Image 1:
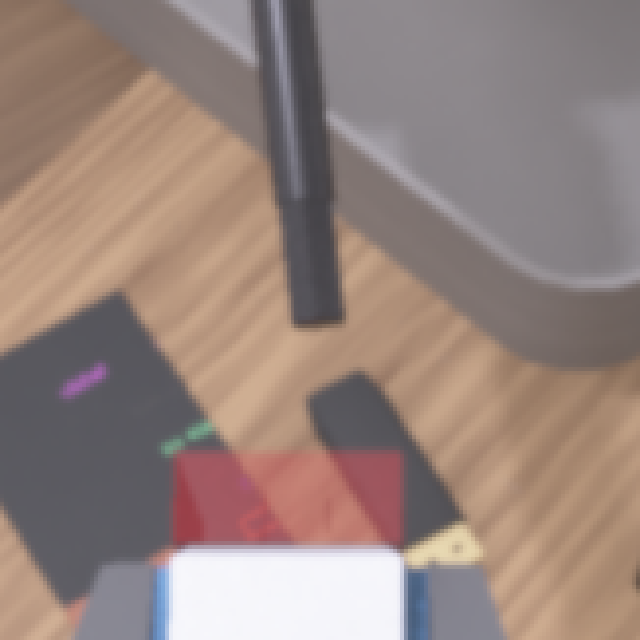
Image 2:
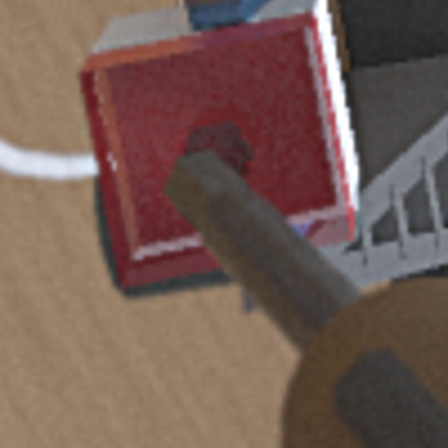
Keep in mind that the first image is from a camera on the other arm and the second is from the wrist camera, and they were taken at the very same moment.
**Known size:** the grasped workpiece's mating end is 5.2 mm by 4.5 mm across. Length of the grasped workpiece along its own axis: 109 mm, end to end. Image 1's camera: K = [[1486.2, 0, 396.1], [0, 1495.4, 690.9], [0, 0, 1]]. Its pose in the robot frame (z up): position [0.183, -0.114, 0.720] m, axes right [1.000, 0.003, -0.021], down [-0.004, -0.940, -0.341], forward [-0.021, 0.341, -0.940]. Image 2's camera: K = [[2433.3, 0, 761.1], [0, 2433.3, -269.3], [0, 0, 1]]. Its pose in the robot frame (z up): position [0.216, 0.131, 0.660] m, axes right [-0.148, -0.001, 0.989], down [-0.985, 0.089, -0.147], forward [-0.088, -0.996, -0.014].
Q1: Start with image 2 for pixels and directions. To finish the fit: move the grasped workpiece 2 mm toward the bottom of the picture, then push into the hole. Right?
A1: No. Swing the grasped workpiece's back end 19.3° to the left and 3.2° toward the top of the picture, pivoting on its tip. Then make that move, and slide it straight in.
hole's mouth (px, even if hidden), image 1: (296, 491)
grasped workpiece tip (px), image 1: (319, 326)
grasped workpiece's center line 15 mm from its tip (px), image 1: (298, 142)
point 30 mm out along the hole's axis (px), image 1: (301, 159)
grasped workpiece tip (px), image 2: (197, 182)
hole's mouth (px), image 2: (216, 157)
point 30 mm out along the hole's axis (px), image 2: (182, 265)
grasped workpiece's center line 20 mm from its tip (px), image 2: (277, 266)
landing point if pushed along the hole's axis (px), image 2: (213, 135)
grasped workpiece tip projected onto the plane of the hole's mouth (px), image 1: (317, 491)
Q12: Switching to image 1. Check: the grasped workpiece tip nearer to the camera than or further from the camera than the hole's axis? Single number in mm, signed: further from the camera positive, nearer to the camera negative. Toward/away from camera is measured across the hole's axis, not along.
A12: 0
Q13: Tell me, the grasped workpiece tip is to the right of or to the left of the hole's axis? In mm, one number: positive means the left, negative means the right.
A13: -2
